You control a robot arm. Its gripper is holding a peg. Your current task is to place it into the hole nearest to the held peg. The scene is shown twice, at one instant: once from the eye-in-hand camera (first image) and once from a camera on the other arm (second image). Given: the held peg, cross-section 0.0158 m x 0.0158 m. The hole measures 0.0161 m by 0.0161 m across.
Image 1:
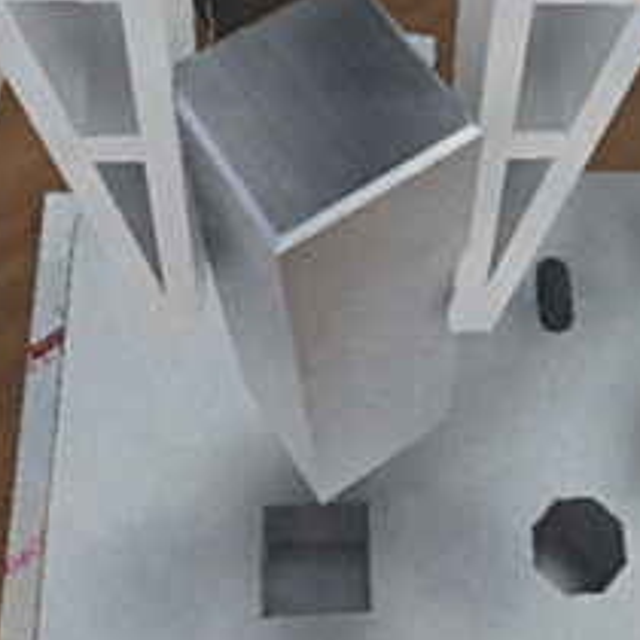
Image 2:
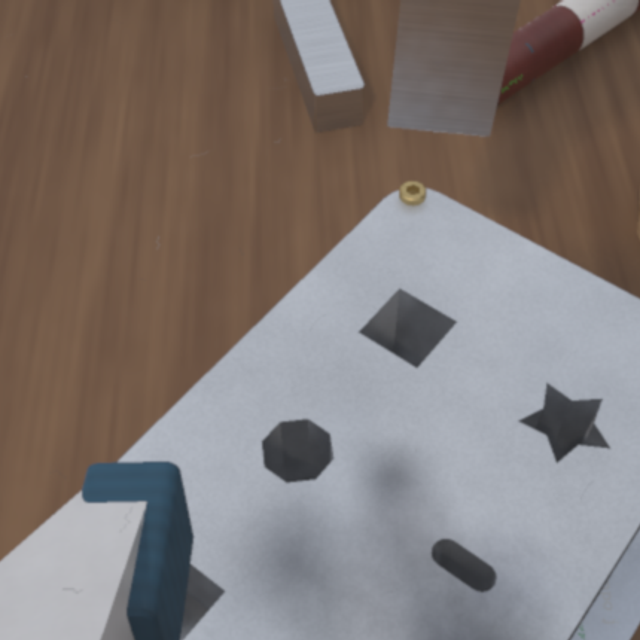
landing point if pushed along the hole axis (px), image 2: (409, 342)
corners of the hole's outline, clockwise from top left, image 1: (261, 505), (368, 500), (371, 612), (260, 618)
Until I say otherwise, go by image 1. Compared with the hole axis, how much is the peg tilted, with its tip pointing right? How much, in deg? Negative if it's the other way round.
2.7
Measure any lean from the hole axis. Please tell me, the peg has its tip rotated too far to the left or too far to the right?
Too far to the right.
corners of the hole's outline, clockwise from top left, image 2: (399, 287), (457, 321), (417, 368), (358, 332)
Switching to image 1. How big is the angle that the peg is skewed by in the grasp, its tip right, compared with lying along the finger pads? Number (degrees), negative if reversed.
2.7
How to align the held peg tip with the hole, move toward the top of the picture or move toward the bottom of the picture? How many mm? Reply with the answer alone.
3.0 mm down
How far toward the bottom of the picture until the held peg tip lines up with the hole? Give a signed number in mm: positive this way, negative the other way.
3.0
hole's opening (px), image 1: (315, 558)
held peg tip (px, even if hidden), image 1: (345, 401)
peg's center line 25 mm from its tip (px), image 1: (337, 314)
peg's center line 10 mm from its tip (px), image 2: (448, 46)
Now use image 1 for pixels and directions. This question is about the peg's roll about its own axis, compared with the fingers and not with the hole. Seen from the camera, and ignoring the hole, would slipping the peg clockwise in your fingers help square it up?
Yes
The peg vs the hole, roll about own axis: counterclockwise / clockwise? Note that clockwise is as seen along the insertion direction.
counterclockwise
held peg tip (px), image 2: (439, 102)
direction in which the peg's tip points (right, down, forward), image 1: [-0.06, 0.51, 0.86]
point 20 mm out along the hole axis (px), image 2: (414, 269)
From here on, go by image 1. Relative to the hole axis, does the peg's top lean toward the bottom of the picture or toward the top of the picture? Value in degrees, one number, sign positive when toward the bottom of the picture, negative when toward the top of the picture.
-0.3
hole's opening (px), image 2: (408, 327)
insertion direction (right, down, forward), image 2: [0.00, 0.54, 0.84]
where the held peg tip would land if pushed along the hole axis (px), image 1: (337, 537)
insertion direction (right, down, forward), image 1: [-0.11, 0.50, 0.86]
